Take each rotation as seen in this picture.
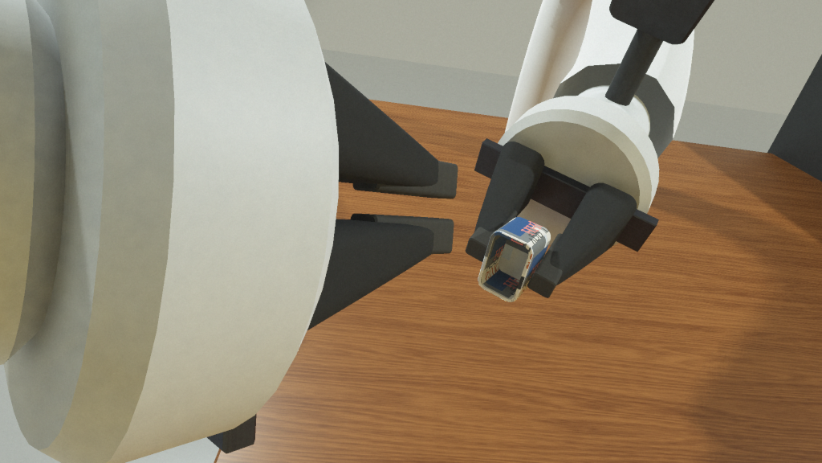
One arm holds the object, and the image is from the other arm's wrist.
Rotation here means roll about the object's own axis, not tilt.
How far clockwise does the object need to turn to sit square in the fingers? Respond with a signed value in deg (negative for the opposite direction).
7

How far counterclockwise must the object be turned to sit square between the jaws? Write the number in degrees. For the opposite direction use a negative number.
-7

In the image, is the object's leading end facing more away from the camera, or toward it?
Toward
